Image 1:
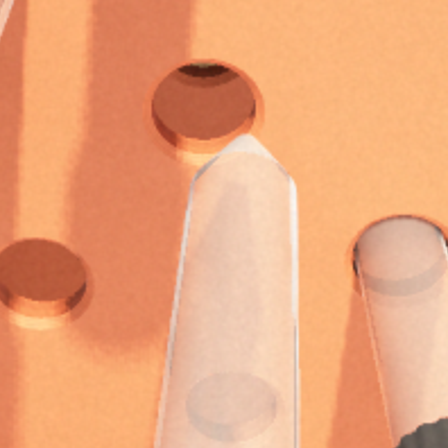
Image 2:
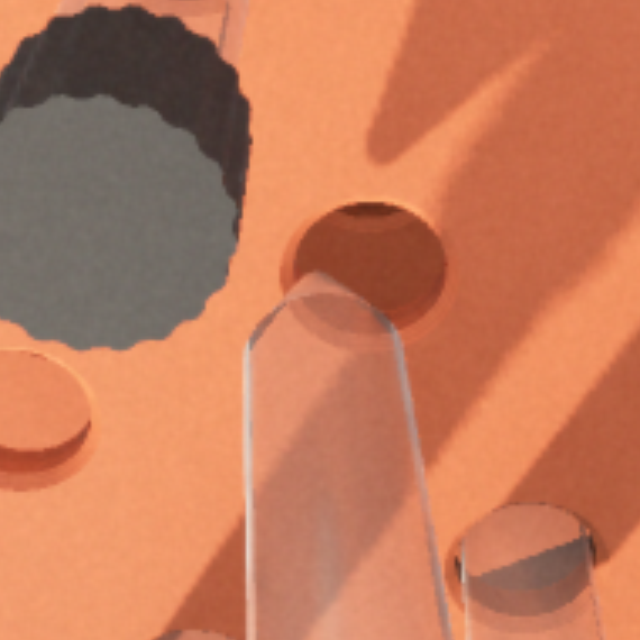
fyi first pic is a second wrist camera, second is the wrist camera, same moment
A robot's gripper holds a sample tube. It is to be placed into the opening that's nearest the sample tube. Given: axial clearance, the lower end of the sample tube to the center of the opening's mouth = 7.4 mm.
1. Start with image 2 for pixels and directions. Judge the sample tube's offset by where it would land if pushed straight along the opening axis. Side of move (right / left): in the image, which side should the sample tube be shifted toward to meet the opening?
Right

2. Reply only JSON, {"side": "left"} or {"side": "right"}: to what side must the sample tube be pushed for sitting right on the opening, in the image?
{"side": "right"}

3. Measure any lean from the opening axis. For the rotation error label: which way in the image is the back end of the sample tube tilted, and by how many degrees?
Right, 4°

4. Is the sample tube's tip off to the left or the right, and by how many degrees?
The left, 4°

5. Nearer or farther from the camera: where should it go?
farther

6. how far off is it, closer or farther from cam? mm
closer, 3.0 mm

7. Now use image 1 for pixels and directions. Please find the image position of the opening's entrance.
(203, 113)

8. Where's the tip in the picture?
(246, 145)

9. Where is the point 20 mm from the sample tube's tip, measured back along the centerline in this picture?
(240, 234)

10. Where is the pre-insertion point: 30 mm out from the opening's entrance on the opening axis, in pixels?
(203, 238)

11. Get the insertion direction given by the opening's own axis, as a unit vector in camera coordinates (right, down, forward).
[0.02, -0.42, 0.91]

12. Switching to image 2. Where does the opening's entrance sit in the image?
(370, 276)

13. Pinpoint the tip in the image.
(316, 287)

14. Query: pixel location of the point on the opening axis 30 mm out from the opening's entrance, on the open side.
(371, 466)

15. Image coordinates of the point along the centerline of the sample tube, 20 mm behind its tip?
(328, 415)

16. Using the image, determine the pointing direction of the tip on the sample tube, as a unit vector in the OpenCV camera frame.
[-0.09, -0.41, 0.91]

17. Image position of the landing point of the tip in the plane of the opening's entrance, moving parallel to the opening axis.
(318, 247)

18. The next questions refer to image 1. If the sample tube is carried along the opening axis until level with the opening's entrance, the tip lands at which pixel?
(244, 118)

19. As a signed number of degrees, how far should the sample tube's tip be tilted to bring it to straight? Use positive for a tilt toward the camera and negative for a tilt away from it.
-2°

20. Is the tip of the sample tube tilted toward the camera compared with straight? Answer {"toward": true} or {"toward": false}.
{"toward": true}

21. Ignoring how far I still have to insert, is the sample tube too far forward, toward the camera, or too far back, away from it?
It's too far back.

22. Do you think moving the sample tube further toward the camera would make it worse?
No
